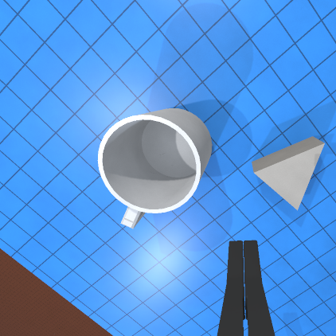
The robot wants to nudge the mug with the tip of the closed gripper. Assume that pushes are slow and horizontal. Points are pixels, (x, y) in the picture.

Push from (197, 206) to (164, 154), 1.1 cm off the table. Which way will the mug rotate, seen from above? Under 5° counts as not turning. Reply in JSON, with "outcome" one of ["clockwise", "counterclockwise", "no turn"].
{"outcome": "clockwise"}
